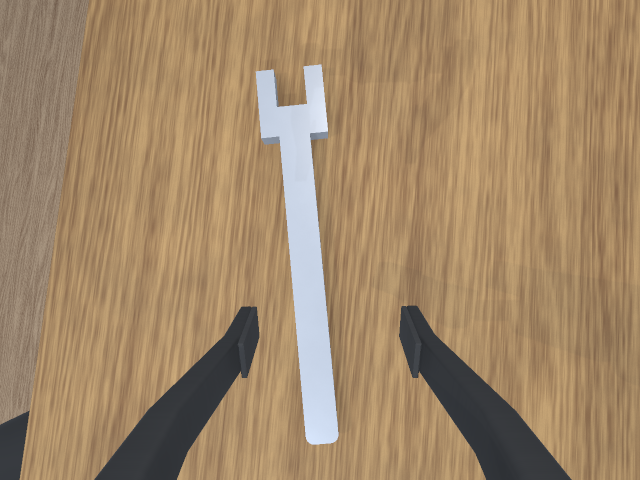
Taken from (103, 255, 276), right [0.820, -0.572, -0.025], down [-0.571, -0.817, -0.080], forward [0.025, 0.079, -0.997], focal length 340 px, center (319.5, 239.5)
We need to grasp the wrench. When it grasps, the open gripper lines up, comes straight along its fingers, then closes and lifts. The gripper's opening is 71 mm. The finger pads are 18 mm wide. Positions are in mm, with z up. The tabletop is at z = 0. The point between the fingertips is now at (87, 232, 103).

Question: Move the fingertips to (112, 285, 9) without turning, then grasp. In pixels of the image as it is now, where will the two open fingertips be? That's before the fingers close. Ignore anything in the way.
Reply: (271, 228) and (360, 227)

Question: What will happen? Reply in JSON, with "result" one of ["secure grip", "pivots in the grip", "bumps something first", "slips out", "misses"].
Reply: {"result": "secure grip"}
